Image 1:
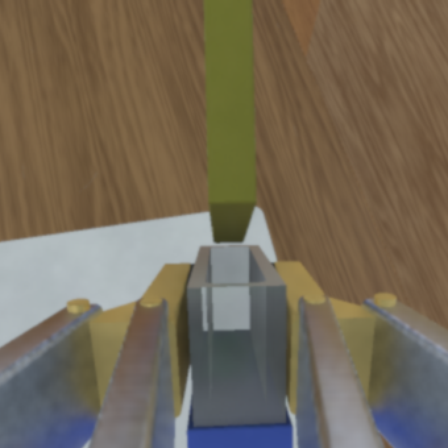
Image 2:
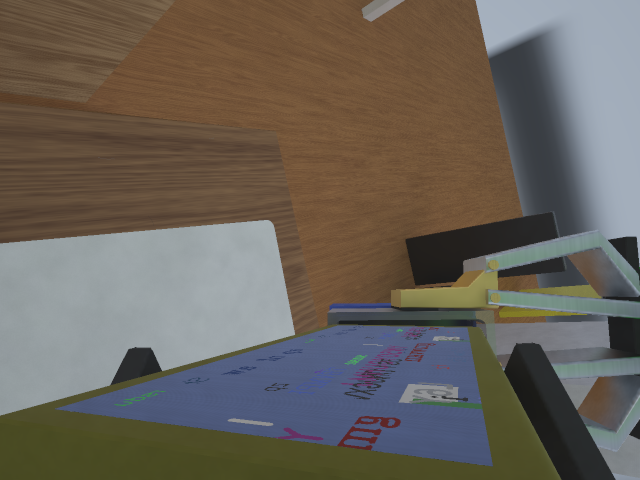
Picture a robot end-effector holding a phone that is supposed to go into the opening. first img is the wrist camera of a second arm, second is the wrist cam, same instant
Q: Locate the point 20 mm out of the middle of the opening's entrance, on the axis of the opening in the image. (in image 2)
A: [416, 341]

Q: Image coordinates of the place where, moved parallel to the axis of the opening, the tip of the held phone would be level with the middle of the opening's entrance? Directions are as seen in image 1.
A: [230, 258]

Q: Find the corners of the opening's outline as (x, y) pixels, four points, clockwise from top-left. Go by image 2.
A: [335, 320], [485, 319], [487, 350], [336, 350]

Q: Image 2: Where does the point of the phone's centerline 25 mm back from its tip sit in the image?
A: [391, 346]

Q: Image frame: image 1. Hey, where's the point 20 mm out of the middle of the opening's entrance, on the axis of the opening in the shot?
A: [230, 187]

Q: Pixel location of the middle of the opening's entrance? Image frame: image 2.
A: [409, 335]

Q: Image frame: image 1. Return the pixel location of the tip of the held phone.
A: [230, 227]

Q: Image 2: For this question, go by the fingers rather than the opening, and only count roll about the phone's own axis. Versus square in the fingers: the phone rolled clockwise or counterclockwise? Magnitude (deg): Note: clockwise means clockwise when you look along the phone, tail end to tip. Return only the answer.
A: 0°

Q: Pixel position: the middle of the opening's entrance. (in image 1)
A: [232, 260]

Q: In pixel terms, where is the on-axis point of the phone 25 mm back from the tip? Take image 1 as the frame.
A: [228, 141]

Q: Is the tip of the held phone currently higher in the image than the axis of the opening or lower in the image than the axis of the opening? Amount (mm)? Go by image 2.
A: 0.3 mm lower

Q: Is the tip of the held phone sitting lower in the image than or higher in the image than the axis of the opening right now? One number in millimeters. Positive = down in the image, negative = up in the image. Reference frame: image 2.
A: 0.3

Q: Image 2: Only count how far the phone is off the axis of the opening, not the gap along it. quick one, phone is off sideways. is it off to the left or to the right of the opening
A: to the left

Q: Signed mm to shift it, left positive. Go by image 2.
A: -4.7 mm

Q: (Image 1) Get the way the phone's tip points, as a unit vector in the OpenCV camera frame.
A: [0.02, 1.00, 0.01]

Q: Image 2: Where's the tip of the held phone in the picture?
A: [401, 338]

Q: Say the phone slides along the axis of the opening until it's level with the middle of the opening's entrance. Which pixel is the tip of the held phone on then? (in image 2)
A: [399, 335]

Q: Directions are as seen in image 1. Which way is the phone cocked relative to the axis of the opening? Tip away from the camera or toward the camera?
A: toward
